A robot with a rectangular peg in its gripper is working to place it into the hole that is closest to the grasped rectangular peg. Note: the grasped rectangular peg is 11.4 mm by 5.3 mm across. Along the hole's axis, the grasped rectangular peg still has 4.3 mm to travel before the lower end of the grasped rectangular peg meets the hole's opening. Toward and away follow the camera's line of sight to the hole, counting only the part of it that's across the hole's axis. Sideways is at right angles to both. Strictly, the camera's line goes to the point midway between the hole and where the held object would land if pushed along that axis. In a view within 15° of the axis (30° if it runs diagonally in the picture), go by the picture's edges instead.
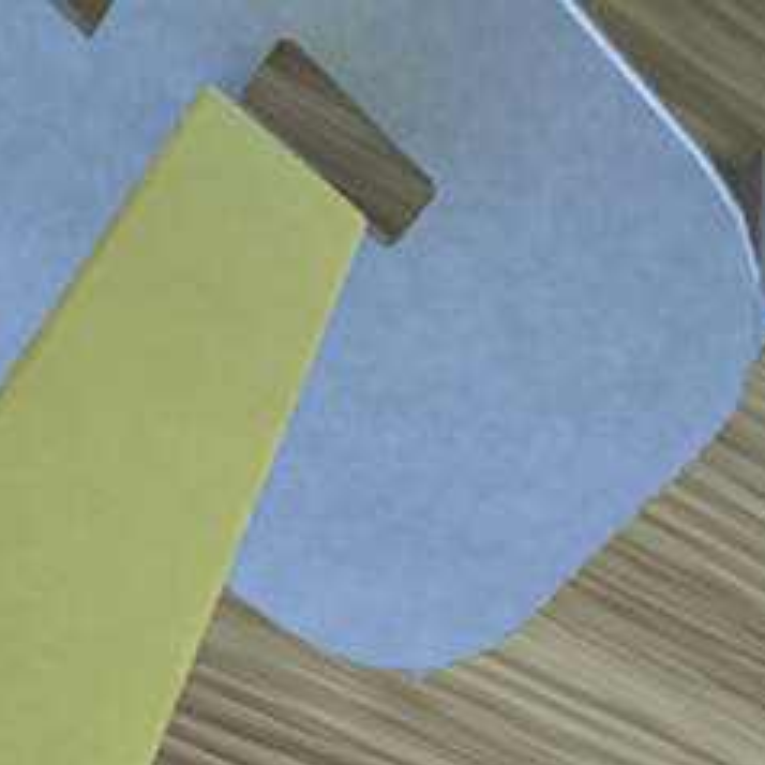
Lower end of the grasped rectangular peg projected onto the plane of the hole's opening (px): (283, 162)

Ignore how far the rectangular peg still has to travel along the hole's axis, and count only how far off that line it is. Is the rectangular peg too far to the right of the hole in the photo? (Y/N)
N
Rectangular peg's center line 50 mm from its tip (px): (49, 605)
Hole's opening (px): (338, 147)
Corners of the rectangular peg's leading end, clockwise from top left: (206, 78), (370, 220), (327, 284), (165, 150)
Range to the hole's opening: 12.6 cm

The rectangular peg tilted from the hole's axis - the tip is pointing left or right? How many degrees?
Left, 1°
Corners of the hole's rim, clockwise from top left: (284, 31), (440, 189), (388, 253), (233, 104)

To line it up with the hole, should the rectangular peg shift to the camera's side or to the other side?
the camera's side
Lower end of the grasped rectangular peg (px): (269, 186)

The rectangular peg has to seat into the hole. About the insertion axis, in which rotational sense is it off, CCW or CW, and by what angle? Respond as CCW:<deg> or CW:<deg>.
CCW:3
